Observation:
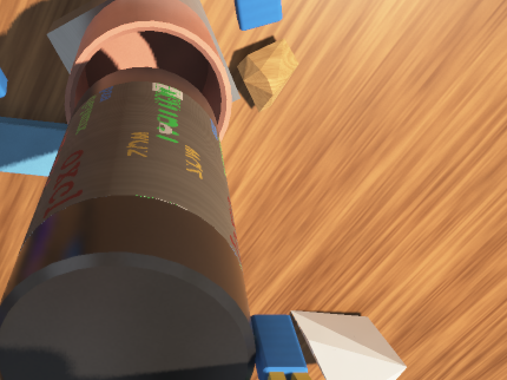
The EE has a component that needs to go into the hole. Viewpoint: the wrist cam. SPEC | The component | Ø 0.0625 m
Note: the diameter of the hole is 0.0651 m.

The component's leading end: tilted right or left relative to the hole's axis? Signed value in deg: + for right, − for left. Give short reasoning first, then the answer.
Leading end at (143, 140)
50 mm back along its center line: (137, 199)
If it were straight, that would be at (144, 197)
The difference has a component of 6.5 px left
At about 2.88 px/mm, that's 6.5 / 2.88 = 2.3 mm
Its back end leans asin(2.3 / 50) = 3° that way, so its leading end points right
=> 3

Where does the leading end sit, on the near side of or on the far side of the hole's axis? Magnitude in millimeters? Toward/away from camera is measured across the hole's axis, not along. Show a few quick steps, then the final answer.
Leading end at (143, 140), hole at (148, 108)
Gap along the axis ≈ 18.4 mm
Pushed straight in, it lands at (143, 123)
Its miss has a component of 14.6 px to the far side
Scale that way ≈ 2.17 px/mm
Offset = 14.6 / 2.17 = 6.7 mm
=> Far side, 6.7 mm

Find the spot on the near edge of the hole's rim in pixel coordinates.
(146, 32)

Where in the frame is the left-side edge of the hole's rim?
(74, 110)

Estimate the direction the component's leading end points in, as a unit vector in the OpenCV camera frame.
[0.04, -0.57, 0.82]

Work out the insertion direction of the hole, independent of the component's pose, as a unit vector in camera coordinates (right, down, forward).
[0.00, -0.56, 0.83]

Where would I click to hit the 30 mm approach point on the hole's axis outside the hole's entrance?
(149, 135)
